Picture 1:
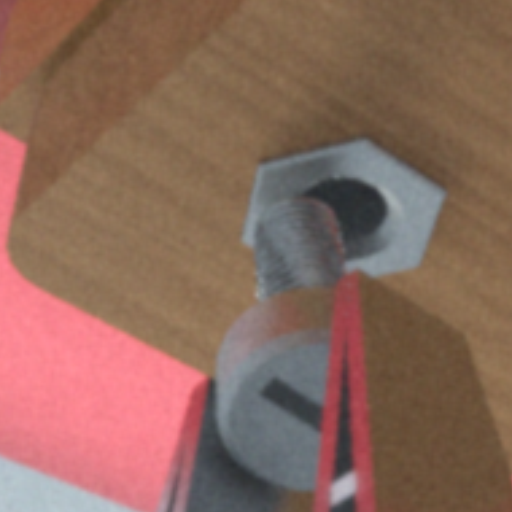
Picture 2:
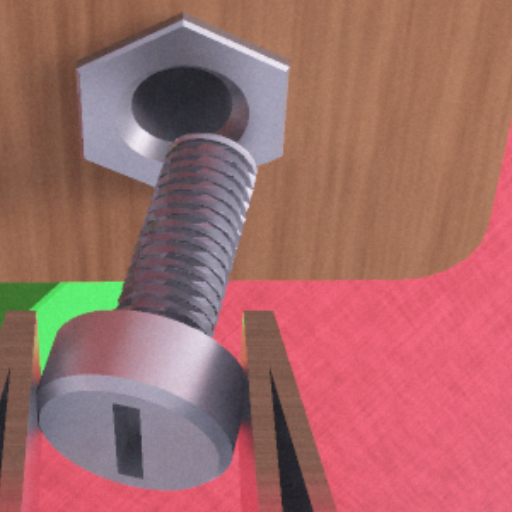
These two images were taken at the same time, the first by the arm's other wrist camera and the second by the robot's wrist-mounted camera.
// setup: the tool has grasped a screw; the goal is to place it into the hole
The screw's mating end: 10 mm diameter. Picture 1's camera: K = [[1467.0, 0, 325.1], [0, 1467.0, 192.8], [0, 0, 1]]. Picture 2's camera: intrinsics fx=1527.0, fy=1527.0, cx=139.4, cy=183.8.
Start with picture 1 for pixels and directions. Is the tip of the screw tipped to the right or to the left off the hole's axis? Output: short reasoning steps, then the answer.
Tip at (296,232)
30 mm back along its center line: (316,393)
If it were straight, that would be at (292,452)
The difference has a component of 24.9 px to the right
At about 10.32 px/mm, that's 24.9 / 10.32 = 2.4 mm
Its rear end leans asin(2.4 / 30) = 5° that way, so its tip points to the left
Answer: Left
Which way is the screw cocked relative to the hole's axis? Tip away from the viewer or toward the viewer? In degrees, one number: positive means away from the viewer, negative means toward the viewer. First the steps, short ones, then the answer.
If it were straight, the screw would be seen about 46° from end-on
It's seen about 31° from end-on
Its rear end leans 46 - 31 = 15° toward the viewer, so its tip points away from the viewer
Answer: 15
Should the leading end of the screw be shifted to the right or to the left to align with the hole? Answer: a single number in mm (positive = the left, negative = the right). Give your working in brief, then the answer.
Tip at (296,232), hole at (342,220)
Gap along the axis ≈ 2.4 mm
Pushed straight in, it lands at (296,217)
Its miss has a component of 46.1 px to the left
Scale that way ≈ 8.75 px/mm
Offset = 46.1 / 8.75 = 5.3 mm
Answer: -5.3
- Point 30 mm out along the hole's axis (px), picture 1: (345,435)
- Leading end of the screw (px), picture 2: (212,161)
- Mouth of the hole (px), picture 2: (182,116)
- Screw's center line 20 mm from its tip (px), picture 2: (165,317)
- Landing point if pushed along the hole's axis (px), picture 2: (211,146)
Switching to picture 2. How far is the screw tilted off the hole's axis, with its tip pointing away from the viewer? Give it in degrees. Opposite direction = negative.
-6
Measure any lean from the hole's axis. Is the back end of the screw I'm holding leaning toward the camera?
No.
